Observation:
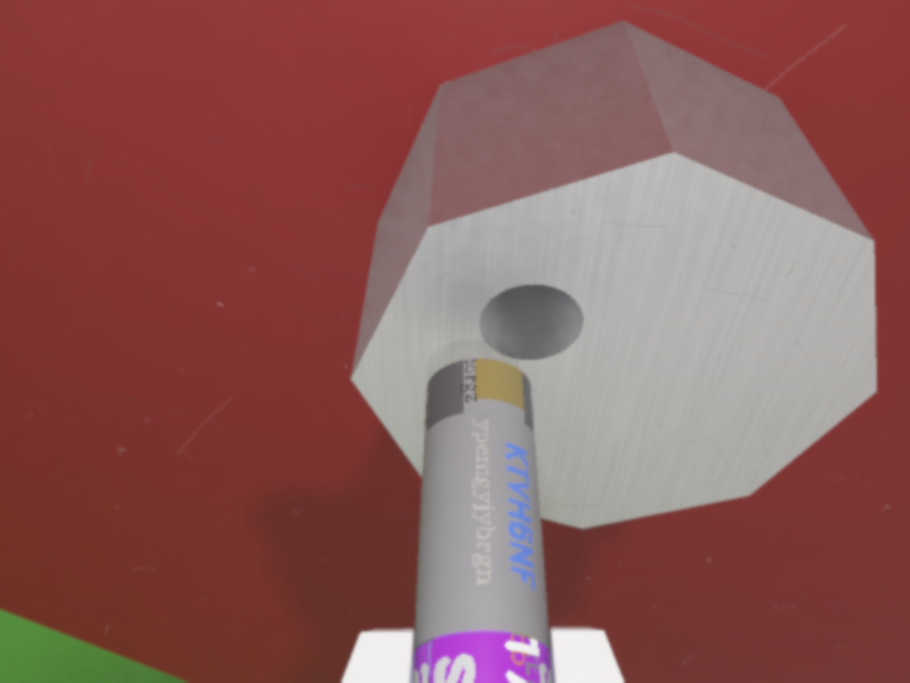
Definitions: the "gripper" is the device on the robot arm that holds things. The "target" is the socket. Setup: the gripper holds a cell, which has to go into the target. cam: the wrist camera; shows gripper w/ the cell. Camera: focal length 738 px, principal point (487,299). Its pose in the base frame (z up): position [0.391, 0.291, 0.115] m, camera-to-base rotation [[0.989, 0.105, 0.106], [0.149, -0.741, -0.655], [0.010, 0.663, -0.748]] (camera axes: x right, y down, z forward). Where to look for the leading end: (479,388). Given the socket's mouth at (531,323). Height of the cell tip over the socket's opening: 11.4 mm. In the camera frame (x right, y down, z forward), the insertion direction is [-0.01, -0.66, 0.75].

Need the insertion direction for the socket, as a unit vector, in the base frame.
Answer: [0.00, 0.00, -1.00]

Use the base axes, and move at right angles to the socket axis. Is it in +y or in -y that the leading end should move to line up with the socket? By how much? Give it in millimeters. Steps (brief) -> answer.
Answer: Move right ≈ 7.8 mm, along [0.98, 0.19, 0.00]
Move away from the camera ≈ -1.0 mm, along [0.19, -0.98, 0.00]
y: 7.8 × 0.19 + -1.0 × -0.98 = 2.5 mm
Answer: 2.5 mm +y

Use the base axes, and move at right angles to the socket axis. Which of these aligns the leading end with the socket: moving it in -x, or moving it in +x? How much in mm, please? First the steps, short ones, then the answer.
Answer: Move right ≈ 7.8 mm, along [0.98, 0.19, 0.00]
Move away from the camera ≈ -1.0 mm, along [0.19, -0.98, 0.00]
x: 7.8 × 0.98 + -1.0 × 0.19 = 7.5 mm
Answer: 7.5 mm +x

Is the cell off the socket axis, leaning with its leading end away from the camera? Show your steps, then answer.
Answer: If it were straight, the cell would be seen about 48° from end-on
It's seen about 54° from end-on
Its tail end leans 54 - 48 = 6° away from the camera, so its leading end points toward the camera
Answer: no

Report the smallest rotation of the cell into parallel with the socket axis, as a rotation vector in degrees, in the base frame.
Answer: [-6, -1, 0]

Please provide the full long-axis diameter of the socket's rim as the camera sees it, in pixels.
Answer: 104

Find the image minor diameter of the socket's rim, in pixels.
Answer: 75

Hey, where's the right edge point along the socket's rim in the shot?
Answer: (583,321)

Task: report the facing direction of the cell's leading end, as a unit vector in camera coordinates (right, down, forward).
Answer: [-0.02, -0.73, 0.68]

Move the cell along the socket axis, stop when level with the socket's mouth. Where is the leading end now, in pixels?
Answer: (478,330)

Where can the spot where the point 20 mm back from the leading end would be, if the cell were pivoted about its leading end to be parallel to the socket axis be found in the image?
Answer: (479,518)
